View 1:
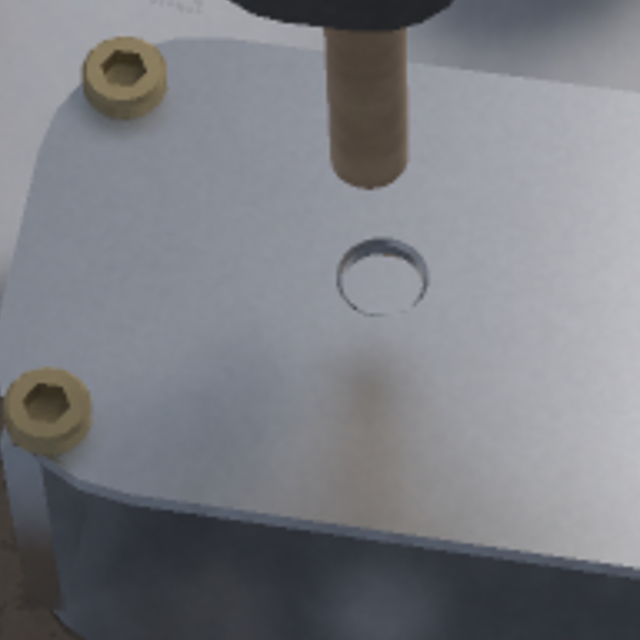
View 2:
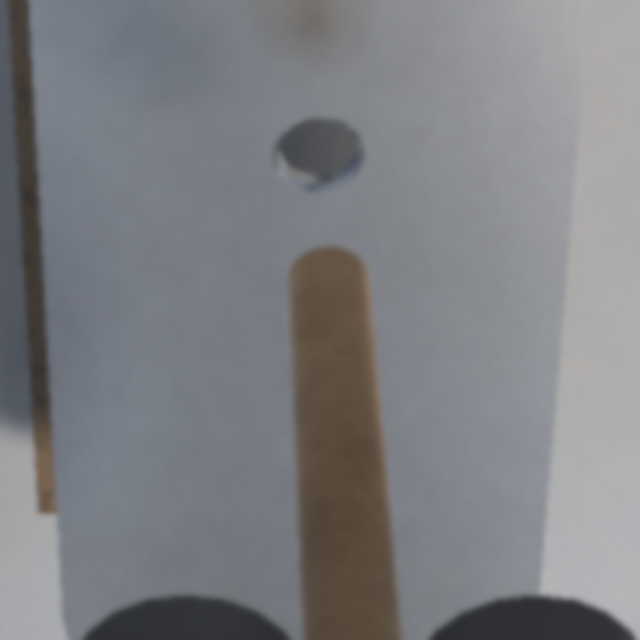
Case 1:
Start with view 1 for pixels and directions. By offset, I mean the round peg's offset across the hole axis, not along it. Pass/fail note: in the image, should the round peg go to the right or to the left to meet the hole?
To the right
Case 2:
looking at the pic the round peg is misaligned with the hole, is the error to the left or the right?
to the left
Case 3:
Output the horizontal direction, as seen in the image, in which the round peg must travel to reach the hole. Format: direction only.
right
